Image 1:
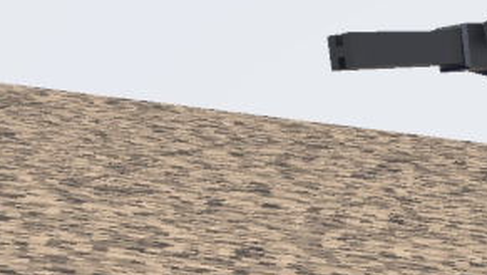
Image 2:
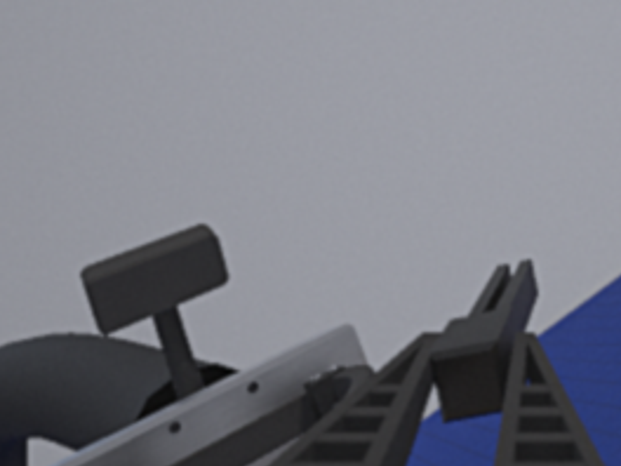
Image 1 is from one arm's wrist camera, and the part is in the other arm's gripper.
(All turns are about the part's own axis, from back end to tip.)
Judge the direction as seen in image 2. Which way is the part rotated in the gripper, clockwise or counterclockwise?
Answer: counterclockwise
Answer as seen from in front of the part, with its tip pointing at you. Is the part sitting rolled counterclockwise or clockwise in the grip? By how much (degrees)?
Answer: 12 degrees clockwise
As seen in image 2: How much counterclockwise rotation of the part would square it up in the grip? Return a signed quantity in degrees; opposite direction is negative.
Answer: -12
